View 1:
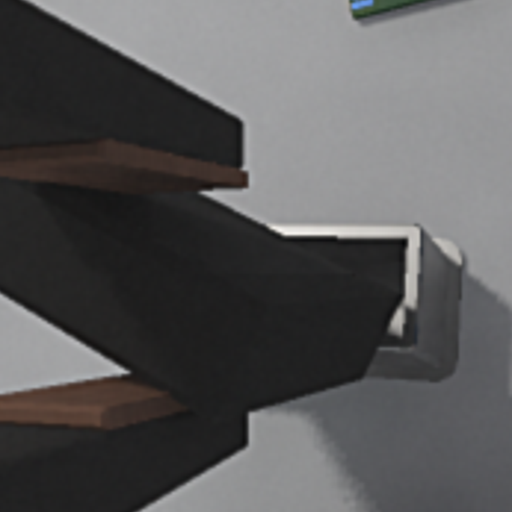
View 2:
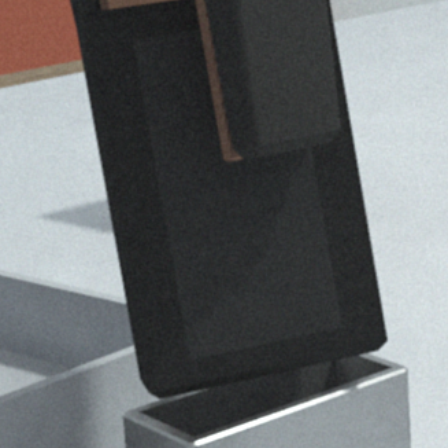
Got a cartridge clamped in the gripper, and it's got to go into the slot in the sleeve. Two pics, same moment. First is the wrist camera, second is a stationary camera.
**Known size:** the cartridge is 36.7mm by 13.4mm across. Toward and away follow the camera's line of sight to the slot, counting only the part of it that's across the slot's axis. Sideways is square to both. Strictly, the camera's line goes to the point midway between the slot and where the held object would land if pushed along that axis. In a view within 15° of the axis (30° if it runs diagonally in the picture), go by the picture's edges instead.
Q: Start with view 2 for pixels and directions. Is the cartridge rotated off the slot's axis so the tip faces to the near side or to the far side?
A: near side
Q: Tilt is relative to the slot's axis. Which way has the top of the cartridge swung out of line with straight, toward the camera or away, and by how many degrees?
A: Away from the camera, 10°
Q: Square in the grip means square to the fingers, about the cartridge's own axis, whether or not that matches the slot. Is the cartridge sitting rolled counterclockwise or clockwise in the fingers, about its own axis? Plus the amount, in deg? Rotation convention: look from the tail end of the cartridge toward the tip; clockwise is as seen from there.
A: 28° clockwise
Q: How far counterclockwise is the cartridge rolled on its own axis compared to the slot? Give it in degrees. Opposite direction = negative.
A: -26
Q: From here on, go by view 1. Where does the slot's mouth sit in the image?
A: (279, 282)
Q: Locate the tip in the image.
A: (275, 279)
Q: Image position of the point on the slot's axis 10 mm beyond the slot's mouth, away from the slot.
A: (257, 269)
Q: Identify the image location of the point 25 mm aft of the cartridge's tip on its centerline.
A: (210, 279)
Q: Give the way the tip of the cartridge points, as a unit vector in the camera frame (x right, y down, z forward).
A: [0.46, 0.04, 0.89]
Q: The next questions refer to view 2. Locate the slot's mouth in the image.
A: (269, 388)
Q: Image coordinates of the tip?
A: (265, 369)
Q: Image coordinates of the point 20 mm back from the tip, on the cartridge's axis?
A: (242, 242)
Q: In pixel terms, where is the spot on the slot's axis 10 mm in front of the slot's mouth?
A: (265, 327)
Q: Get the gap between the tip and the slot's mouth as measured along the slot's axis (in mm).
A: 3.3
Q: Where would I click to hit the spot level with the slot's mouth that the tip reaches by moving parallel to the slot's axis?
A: (266, 389)
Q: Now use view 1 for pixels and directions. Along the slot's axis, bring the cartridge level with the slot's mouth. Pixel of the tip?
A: (282, 283)
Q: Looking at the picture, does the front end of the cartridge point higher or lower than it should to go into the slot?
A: higher
